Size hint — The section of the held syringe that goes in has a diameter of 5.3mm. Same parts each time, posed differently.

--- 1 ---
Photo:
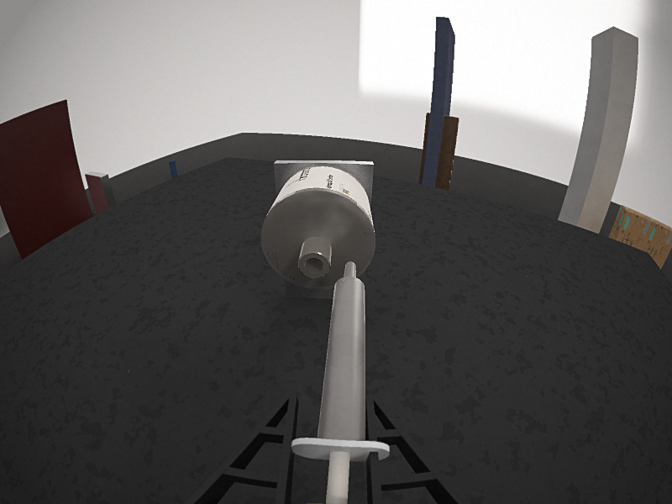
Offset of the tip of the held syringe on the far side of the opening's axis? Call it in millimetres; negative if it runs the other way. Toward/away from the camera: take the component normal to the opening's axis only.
-1.4
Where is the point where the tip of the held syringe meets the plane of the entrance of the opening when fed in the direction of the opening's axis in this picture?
(350, 265)
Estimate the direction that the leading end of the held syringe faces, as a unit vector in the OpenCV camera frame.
[0.07, -0.54, 0.84]

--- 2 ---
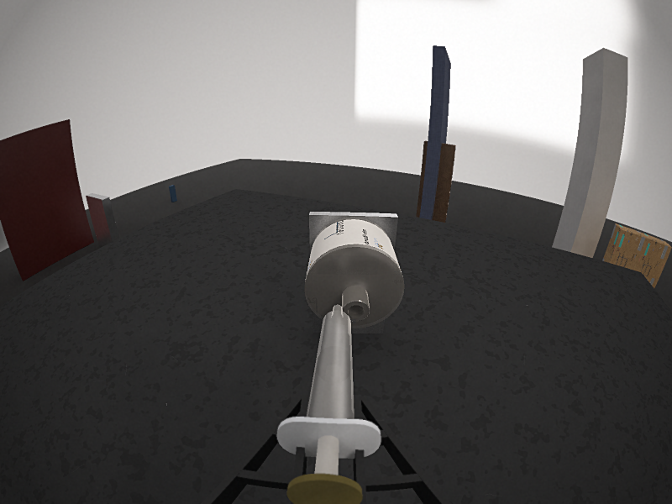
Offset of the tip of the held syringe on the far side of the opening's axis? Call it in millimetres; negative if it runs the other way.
-8.6
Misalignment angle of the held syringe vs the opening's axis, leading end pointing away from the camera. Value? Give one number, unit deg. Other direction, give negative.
15.6
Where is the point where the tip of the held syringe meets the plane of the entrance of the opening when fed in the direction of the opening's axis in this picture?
(337, 298)
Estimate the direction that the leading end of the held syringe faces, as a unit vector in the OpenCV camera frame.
[0.03, -0.20, 0.98]

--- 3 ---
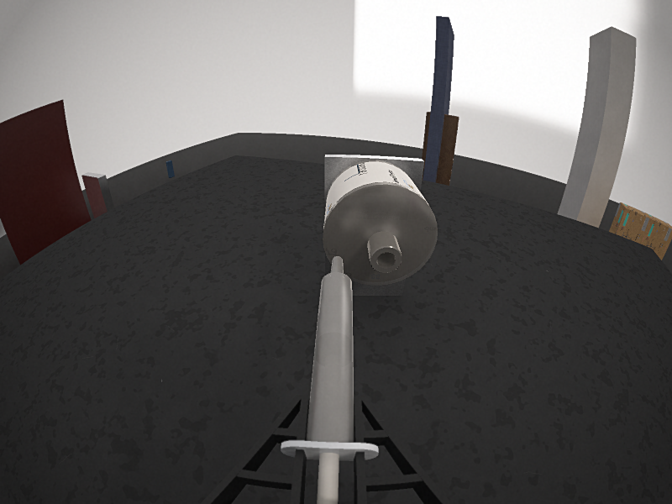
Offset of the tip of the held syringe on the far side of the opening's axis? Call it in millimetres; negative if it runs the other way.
-3.0
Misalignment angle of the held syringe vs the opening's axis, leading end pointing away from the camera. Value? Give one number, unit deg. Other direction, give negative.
-2.3
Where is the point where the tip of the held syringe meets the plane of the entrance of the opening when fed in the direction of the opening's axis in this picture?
(337, 260)
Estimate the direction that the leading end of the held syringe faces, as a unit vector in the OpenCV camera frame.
[0.03, -0.58, 0.82]

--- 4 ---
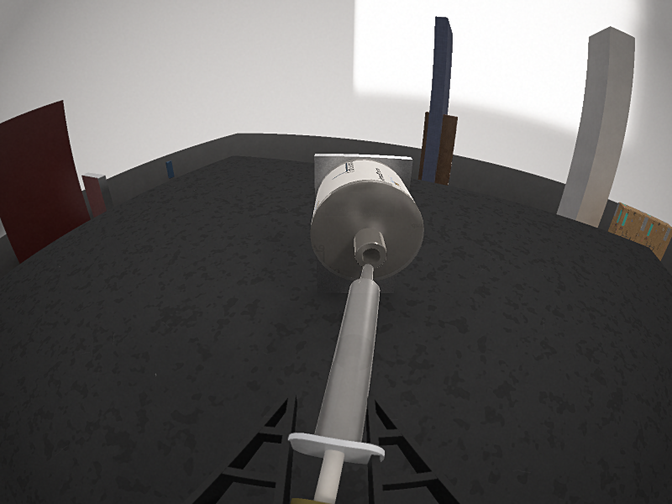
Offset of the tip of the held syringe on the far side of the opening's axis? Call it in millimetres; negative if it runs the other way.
2.8
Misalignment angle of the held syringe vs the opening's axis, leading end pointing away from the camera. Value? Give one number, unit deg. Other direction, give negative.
2.4
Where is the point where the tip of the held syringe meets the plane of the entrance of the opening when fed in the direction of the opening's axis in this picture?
(367, 262)
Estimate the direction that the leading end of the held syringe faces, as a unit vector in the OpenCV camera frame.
[0.18, -0.52, 0.83]

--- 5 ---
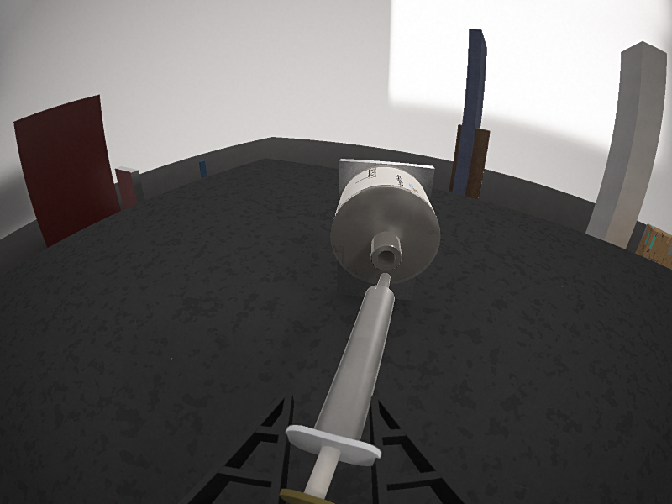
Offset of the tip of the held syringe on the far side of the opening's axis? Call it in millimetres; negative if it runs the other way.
4.0
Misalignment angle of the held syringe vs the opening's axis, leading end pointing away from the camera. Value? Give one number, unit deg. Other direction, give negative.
3.4
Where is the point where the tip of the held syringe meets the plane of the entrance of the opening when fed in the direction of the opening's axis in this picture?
(385, 266)
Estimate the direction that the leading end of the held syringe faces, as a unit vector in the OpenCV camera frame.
[0.29, -0.46, 0.84]

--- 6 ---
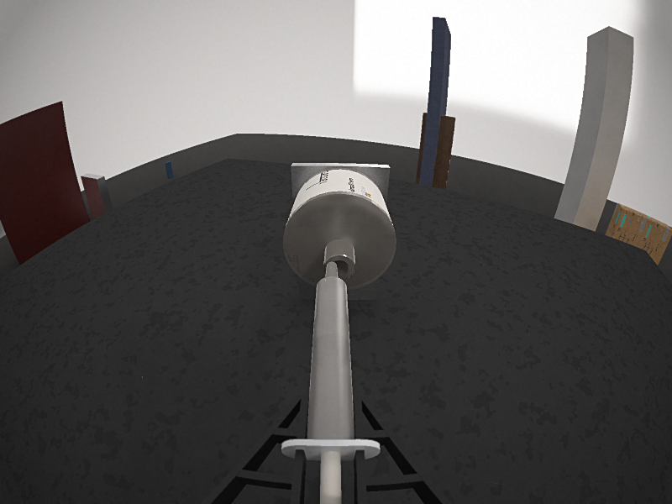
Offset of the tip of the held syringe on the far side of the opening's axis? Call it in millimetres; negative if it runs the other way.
-2.4
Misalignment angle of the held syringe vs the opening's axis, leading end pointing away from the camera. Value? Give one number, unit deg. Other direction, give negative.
0.2
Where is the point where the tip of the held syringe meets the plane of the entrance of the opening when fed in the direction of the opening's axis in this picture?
(331, 263)
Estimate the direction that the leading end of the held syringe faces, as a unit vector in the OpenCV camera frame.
[-0.01, -0.54, 0.84]

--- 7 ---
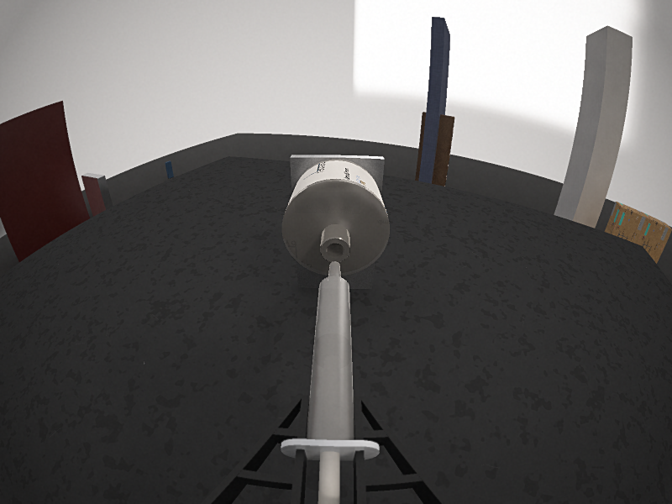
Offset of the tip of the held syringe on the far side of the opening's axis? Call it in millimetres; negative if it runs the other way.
0.0
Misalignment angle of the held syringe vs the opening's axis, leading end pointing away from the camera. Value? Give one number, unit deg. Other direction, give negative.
0.0
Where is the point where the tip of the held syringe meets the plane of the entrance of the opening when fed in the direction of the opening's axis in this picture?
(335, 250)
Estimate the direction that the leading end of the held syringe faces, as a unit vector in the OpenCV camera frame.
[0.01, -0.54, 0.84]

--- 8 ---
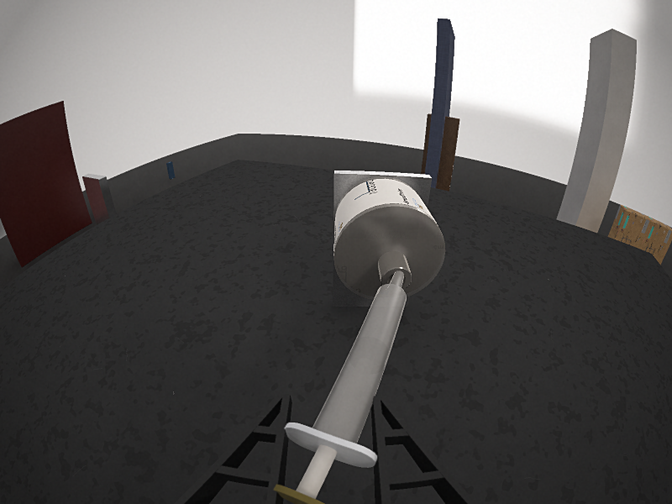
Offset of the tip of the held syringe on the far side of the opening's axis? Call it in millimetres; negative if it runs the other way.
-4.2
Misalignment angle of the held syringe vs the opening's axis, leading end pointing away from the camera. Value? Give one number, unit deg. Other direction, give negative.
8.8
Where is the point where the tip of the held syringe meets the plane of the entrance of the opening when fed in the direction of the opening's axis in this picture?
(398, 272)
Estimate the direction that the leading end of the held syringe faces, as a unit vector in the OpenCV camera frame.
[0.37, -0.48, 0.80]
